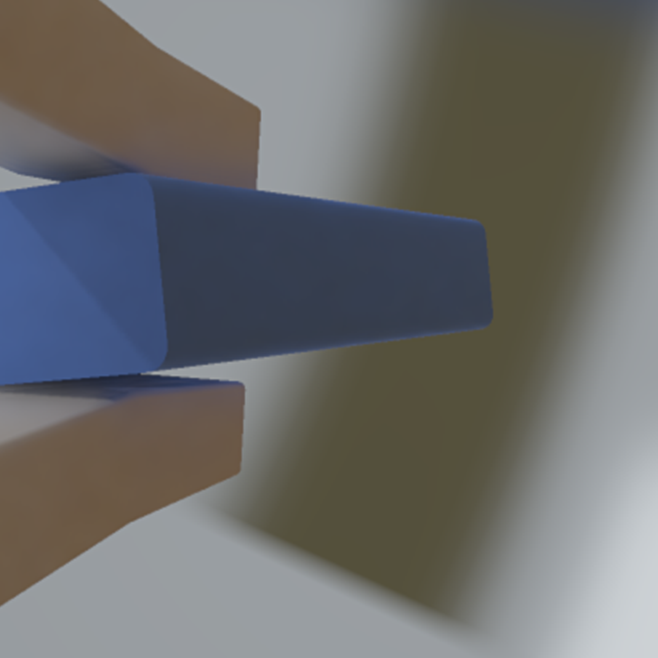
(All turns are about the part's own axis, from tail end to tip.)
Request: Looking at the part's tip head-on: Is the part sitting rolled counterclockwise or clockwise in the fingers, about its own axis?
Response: Clockwise

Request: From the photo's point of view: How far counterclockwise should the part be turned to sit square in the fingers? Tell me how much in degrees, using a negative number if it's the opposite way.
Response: -8

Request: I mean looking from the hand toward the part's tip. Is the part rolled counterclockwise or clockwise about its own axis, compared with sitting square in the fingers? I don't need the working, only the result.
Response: Counterclockwise

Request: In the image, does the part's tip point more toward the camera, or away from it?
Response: Away

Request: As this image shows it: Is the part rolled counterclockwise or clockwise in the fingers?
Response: Counterclockwise
